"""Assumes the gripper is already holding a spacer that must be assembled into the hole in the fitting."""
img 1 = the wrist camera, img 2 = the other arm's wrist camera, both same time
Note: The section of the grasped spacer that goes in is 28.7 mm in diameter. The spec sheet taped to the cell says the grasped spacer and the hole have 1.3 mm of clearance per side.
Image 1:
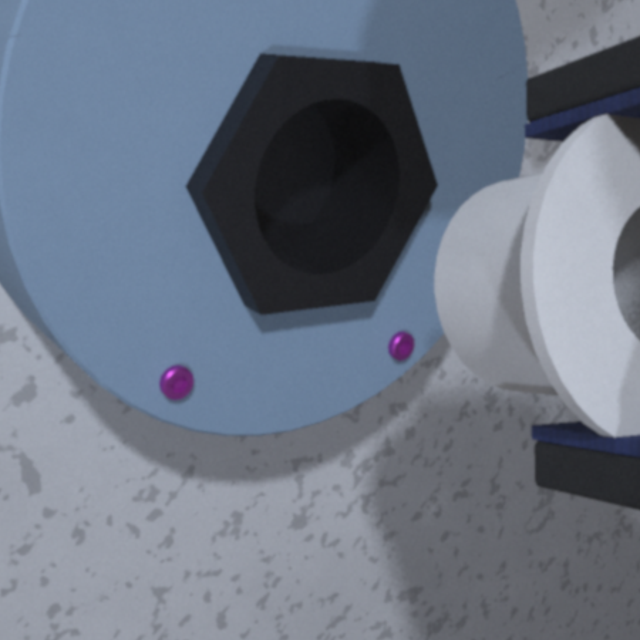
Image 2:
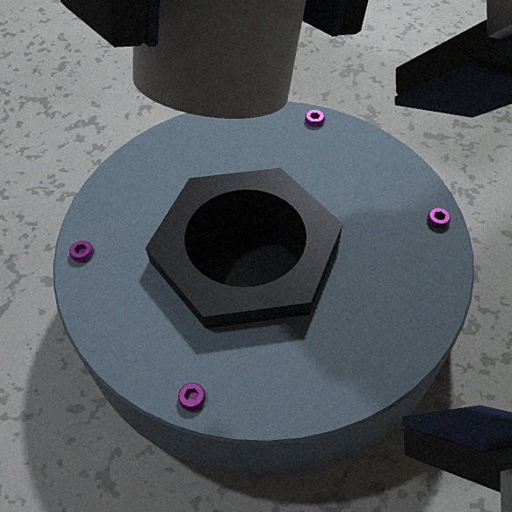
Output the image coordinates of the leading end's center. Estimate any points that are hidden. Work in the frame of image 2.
[211, 85]
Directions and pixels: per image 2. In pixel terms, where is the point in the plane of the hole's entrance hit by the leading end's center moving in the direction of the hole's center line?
[227, 240]
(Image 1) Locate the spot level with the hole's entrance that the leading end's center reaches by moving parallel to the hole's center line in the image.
[321, 214]
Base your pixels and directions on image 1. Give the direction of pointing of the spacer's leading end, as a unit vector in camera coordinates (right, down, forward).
[-0.45, 0.04, 0.89]
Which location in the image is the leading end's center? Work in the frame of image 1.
[523, 285]
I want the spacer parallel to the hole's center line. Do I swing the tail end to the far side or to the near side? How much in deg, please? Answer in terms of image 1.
far side, 13°
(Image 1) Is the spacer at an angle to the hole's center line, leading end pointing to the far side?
yes
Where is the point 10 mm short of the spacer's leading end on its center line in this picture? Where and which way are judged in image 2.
[217, 29]
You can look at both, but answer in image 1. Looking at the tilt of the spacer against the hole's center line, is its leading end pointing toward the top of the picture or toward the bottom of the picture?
down
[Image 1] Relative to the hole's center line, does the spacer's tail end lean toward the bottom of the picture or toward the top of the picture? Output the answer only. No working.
up
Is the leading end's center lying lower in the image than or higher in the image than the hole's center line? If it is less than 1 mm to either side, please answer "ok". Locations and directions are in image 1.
lower
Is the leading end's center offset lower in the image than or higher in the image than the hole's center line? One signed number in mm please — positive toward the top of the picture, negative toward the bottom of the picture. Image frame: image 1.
-4.7
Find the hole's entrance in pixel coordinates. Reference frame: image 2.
[245, 235]
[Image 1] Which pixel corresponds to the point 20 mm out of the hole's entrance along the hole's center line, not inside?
[403, 211]
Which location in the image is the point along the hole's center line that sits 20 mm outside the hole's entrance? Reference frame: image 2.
[242, 182]
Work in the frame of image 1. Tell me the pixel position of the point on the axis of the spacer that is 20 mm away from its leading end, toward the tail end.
[634, 277]
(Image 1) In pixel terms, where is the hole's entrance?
[330, 188]
